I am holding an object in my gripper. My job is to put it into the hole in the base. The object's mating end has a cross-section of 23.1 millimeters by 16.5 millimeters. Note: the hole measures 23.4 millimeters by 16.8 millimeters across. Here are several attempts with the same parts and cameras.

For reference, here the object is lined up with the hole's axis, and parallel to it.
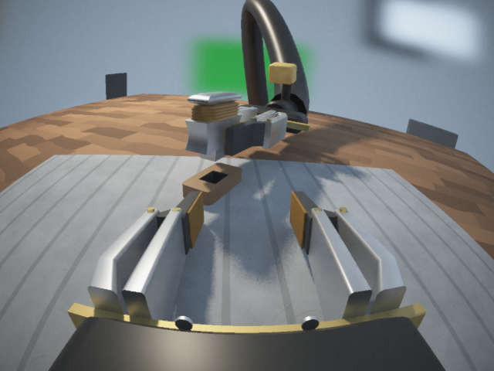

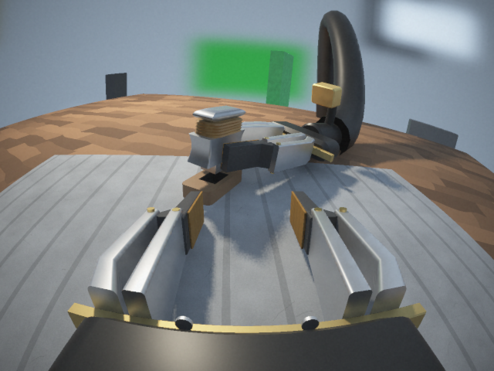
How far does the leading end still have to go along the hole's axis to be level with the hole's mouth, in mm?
7 mm

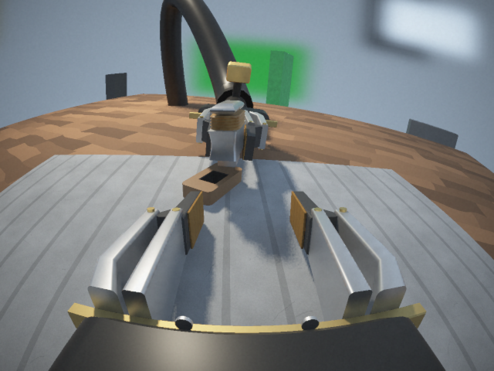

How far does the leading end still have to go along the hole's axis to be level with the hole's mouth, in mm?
12 mm

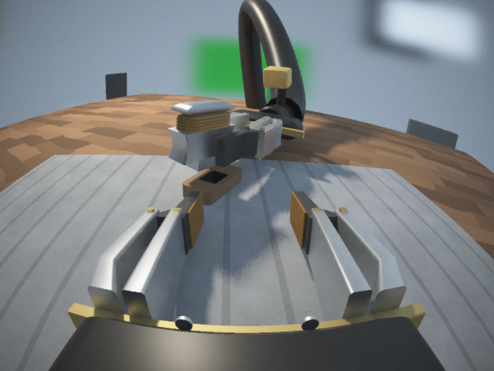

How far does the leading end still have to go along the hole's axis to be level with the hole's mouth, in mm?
13 mm

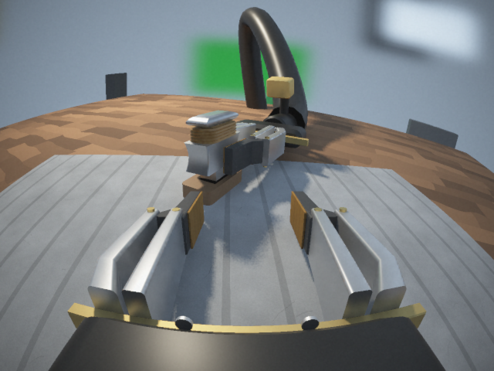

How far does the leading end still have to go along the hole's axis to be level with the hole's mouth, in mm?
3 mm

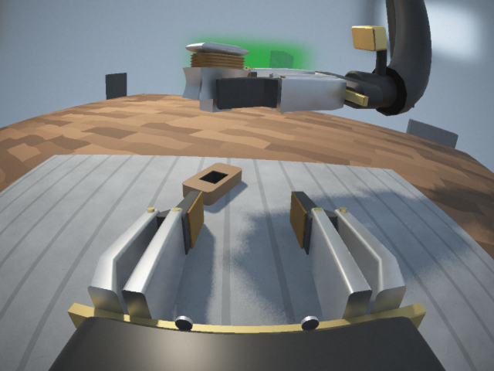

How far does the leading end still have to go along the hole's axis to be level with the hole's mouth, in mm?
61 mm

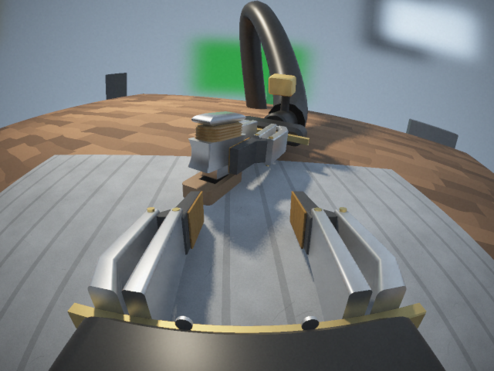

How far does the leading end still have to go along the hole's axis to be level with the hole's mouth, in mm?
2 mm
